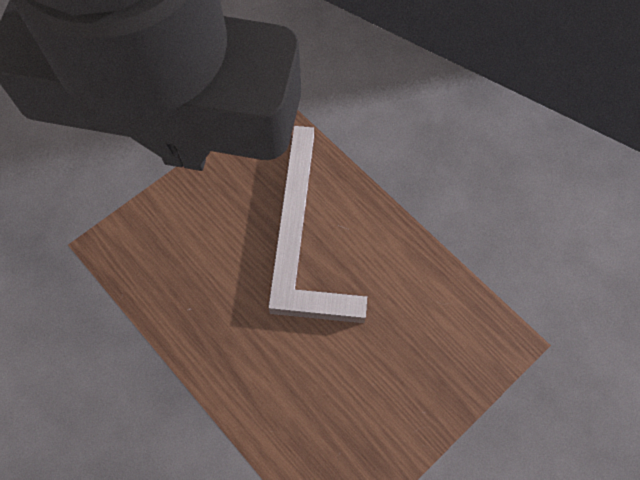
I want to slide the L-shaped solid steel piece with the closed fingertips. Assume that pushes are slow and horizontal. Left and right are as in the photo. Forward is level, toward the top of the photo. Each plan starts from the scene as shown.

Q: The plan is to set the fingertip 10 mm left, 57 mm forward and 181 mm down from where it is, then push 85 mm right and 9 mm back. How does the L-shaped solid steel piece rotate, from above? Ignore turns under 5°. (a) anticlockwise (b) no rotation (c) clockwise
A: c

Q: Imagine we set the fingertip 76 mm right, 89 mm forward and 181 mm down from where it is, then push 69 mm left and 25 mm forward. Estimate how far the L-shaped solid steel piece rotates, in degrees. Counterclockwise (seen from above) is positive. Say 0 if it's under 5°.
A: 32

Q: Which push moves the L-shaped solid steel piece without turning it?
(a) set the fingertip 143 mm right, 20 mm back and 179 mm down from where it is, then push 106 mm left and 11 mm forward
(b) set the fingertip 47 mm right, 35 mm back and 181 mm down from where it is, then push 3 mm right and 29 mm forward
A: (b)

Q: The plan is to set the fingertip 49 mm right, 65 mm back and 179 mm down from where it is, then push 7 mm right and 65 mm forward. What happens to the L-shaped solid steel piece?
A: It slides along with almost no turn.

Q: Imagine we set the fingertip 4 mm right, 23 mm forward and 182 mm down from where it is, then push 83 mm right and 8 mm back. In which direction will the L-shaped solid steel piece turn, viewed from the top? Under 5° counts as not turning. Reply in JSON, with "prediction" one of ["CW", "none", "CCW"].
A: {"prediction": "CCW"}

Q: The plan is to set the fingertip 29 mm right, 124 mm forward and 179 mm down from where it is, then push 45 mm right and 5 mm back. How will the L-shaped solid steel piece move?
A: It slides, and turns clockwise by about 20° (seen from above).

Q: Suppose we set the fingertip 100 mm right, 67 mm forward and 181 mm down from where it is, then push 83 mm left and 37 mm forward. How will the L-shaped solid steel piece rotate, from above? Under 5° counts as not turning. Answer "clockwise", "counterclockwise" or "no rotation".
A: counterclockwise

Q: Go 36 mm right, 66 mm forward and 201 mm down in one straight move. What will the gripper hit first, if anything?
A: The L-shaped solid steel piece

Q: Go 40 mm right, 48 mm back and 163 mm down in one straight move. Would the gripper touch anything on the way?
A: No
